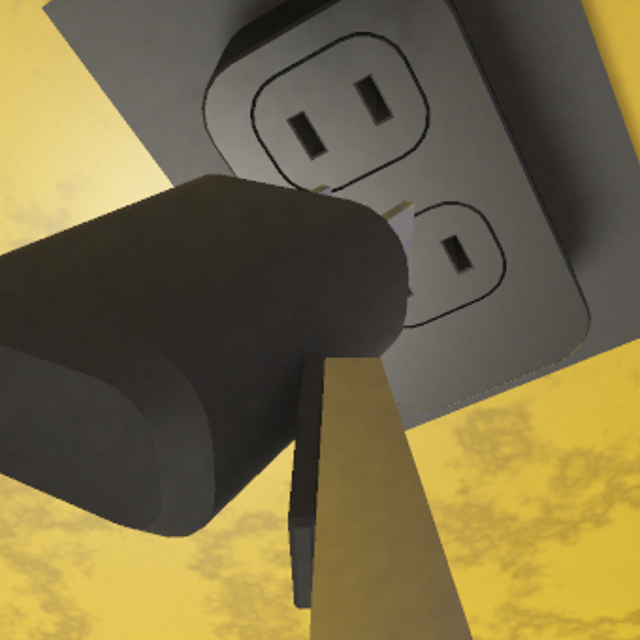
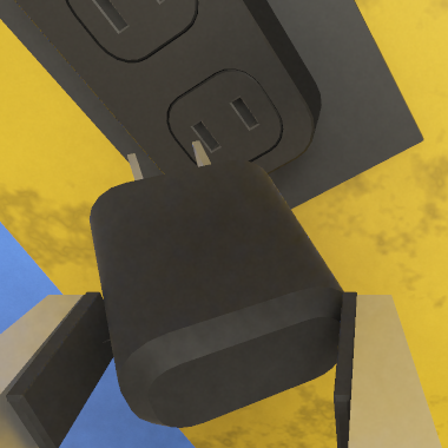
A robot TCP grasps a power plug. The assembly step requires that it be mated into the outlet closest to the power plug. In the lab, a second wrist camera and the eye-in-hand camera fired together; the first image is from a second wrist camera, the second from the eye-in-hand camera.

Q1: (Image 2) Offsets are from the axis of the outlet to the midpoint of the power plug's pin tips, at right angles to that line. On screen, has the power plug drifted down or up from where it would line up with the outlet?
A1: Up
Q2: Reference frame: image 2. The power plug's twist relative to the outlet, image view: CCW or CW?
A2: CW
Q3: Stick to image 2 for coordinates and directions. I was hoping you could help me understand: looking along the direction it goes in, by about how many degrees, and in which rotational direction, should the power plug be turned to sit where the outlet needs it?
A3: 29° counterclockwise
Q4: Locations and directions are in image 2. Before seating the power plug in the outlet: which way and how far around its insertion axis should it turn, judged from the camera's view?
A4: counterclockwise 29°
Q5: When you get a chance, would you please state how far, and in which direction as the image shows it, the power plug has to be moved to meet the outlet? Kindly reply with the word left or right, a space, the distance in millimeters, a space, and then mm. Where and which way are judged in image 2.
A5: right 4 mm
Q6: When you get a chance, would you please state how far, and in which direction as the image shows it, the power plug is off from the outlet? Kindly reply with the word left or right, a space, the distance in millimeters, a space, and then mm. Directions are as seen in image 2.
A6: left 4 mm
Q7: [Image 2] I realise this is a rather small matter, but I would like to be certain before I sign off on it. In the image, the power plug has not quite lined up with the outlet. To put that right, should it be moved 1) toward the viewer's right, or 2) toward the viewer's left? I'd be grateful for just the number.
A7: 1
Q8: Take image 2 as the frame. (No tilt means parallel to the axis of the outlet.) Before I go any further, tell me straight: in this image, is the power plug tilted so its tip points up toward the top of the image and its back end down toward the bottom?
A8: Yes
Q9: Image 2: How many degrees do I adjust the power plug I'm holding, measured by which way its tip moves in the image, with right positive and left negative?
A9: 27°
